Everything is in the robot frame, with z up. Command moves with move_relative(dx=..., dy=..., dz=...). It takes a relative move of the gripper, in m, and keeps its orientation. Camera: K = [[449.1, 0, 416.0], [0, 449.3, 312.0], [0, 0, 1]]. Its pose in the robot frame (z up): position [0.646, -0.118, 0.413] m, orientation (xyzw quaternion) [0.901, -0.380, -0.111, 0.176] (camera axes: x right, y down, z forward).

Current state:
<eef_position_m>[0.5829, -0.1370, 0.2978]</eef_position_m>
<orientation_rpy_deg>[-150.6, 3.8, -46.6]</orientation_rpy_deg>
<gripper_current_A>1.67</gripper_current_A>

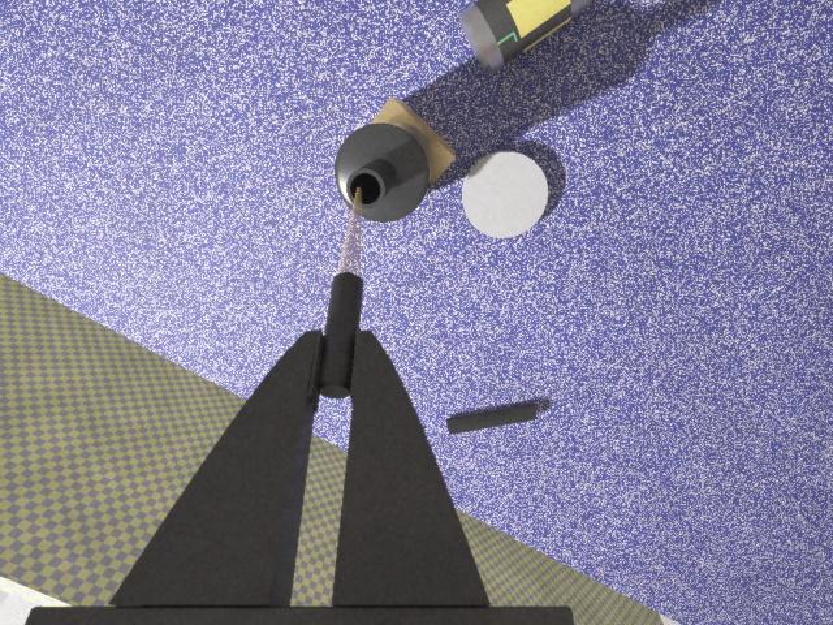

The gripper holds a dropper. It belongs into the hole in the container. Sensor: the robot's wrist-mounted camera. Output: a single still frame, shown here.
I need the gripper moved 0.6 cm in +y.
move_relative(dx=0.0000, dy=0.0060, dz=0.0000)
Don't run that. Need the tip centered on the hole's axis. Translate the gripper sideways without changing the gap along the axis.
move_relative(dx=-0.0057, dy=-0.0008, dz=0.0000)
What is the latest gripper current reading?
1.67 A
